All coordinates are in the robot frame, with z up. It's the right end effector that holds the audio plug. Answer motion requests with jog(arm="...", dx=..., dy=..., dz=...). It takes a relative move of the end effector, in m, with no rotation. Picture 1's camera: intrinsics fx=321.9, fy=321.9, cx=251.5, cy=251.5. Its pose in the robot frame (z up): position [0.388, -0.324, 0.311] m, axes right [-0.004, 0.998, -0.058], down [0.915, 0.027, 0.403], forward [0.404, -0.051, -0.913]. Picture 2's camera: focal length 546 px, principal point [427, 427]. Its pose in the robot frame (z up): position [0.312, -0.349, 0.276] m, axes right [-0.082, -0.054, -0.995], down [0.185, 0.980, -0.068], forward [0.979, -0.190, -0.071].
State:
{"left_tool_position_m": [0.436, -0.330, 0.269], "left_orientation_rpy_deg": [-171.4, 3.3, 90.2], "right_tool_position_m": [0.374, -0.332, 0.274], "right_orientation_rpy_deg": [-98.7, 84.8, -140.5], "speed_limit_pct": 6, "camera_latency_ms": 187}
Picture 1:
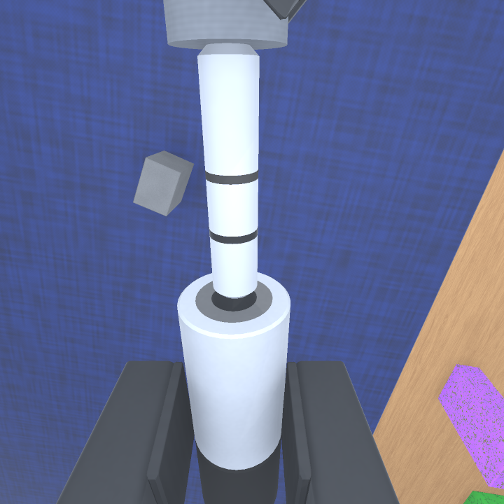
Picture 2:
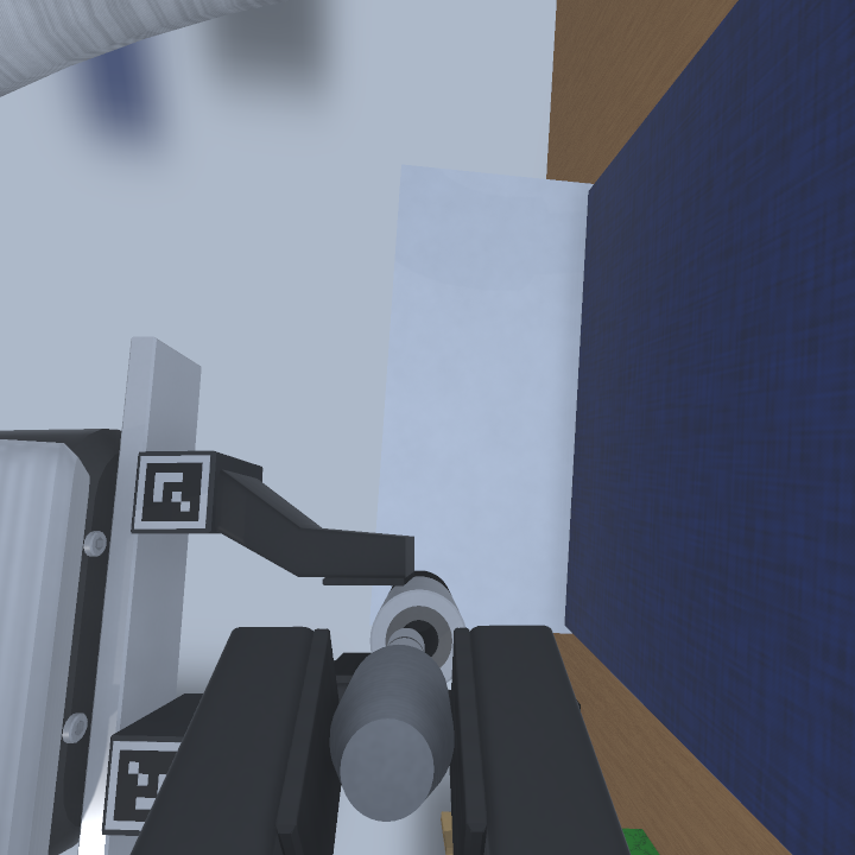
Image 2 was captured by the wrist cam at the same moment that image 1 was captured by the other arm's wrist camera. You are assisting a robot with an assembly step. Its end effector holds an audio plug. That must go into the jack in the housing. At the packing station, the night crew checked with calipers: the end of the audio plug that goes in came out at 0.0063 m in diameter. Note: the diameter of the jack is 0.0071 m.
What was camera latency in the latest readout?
187 ms
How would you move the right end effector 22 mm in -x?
jog(arm="right", dx=-0.022, dy=0.000, dz=0.000)
